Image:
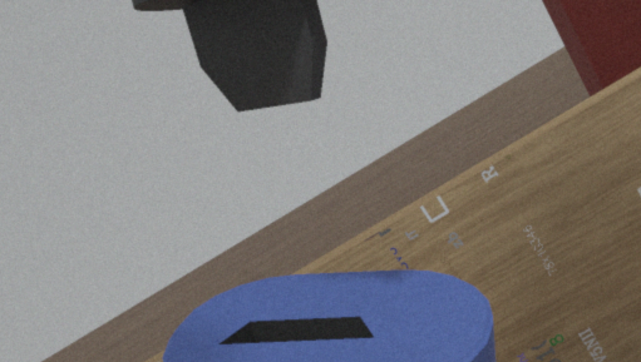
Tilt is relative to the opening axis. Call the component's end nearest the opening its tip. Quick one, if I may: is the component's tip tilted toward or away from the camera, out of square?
Toward
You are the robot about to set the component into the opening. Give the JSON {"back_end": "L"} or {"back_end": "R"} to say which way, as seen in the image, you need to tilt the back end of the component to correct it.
{"back_end": "R"}
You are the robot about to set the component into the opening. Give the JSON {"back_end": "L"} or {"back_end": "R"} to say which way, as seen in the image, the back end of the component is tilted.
{"back_end": "L"}
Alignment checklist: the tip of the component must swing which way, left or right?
left
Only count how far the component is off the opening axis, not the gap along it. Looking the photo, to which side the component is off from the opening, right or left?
Right
